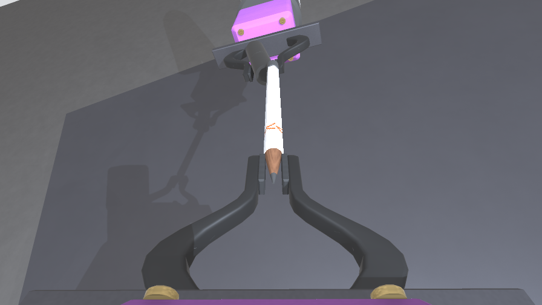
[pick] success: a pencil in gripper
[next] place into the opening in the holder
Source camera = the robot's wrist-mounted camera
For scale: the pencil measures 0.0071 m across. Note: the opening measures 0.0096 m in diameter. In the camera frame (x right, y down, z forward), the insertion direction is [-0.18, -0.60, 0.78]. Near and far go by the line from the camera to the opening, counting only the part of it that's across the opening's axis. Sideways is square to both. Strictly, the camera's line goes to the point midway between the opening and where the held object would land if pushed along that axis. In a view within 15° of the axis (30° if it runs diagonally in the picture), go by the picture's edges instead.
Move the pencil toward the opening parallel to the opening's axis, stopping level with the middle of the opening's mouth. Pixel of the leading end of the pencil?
(272, 64)
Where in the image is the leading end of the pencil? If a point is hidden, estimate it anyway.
(272, 65)
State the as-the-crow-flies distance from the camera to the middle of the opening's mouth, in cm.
18.5 cm
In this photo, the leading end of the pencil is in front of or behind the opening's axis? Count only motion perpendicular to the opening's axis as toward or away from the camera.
in front
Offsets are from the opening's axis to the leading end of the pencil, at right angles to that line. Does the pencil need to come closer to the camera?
No.
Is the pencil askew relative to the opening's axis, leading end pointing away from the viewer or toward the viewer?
away
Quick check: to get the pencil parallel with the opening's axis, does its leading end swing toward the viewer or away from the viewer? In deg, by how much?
7° toward
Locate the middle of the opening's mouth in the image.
(266, 75)
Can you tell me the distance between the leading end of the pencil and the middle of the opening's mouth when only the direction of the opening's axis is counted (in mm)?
1
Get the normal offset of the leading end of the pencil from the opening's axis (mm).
8
